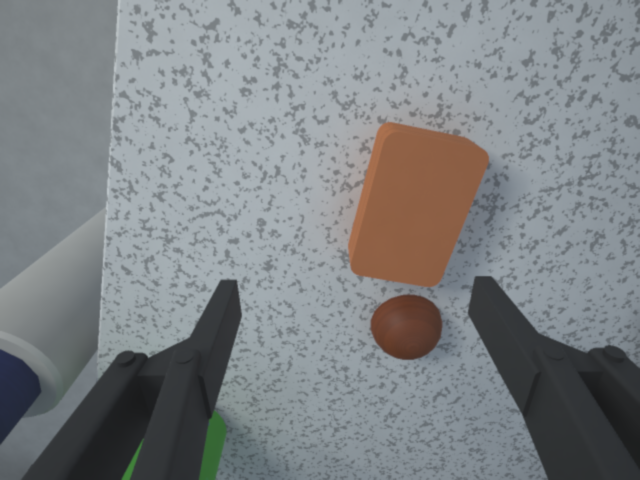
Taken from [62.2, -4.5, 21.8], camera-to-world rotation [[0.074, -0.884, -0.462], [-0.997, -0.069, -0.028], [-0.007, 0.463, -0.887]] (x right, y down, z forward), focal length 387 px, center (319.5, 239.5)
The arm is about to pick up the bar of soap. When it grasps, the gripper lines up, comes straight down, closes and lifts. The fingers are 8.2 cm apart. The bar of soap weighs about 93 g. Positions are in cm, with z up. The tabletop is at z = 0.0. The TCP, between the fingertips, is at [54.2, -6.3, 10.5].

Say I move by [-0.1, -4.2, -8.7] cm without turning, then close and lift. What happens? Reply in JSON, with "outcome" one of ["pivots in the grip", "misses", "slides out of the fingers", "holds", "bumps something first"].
{"outcome": "holds"}

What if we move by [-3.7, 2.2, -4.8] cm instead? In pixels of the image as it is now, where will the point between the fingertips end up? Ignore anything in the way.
[295, 298]

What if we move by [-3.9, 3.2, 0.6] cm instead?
[261, 383]

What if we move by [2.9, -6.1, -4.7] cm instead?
[494, 186]

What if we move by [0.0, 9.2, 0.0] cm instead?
[90, 279]
